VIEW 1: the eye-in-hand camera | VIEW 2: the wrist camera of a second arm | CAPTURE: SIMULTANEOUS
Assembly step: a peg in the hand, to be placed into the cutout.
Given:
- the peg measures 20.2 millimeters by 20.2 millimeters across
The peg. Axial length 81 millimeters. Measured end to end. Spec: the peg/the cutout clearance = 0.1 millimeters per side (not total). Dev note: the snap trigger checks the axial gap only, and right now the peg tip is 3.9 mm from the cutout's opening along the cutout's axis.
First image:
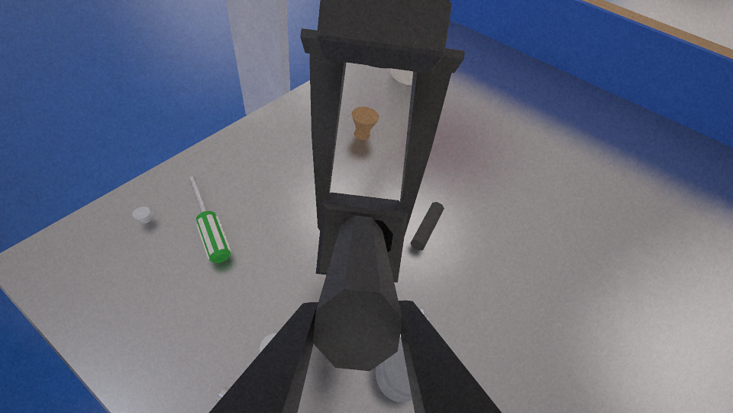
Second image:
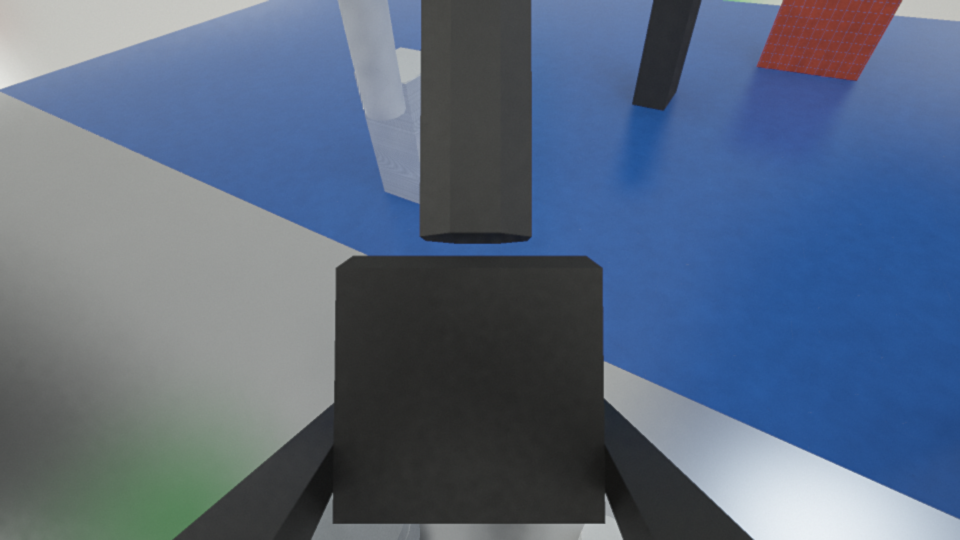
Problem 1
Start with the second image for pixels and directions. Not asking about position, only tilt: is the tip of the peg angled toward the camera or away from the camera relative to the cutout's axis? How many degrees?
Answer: away, 0.1°
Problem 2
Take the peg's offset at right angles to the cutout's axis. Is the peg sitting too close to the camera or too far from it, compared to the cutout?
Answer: Too close
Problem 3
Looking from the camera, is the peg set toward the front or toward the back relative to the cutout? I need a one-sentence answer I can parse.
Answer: It is set toward the front.
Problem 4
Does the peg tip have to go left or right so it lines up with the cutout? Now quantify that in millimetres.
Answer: left, 6 mm
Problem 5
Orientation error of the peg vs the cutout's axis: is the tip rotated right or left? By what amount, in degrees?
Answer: left, 0.1°
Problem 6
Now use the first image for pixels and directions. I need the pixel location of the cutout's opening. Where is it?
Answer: x=371, y=239
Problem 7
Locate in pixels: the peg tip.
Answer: x=360, y=236
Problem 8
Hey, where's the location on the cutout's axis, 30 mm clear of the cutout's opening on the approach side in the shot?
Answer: x=373, y=260
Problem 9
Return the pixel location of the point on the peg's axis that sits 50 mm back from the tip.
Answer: x=359, y=278
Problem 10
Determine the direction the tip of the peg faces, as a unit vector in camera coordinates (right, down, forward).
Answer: [-0.02, -0.18, 0.98]
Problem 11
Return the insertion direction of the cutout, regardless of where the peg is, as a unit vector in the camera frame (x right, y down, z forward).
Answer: [-0.02, -0.18, 0.98]
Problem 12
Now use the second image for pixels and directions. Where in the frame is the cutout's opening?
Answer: x=446, y=260
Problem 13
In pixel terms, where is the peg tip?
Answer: x=476, y=239
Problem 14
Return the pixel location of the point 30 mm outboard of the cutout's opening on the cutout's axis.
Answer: x=447, y=107
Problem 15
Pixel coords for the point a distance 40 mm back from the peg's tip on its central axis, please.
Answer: x=476, y=31
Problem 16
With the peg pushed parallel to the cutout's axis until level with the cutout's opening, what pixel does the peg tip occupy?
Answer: x=476, y=259
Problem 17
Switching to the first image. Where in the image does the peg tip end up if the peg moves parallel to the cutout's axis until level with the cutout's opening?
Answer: x=360, y=234
